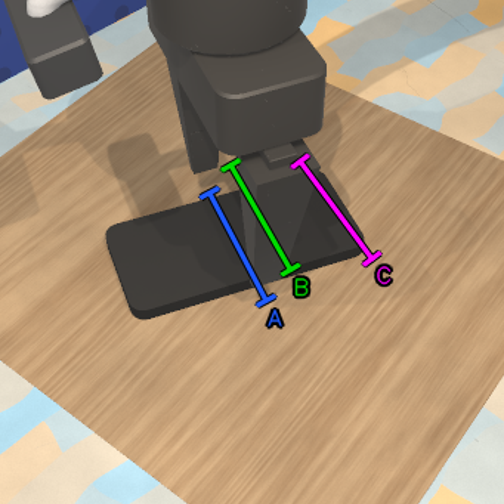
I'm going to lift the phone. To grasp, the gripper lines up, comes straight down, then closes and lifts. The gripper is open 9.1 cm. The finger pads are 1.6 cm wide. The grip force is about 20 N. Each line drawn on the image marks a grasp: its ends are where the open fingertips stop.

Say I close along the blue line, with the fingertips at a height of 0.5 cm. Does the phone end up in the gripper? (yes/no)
yes
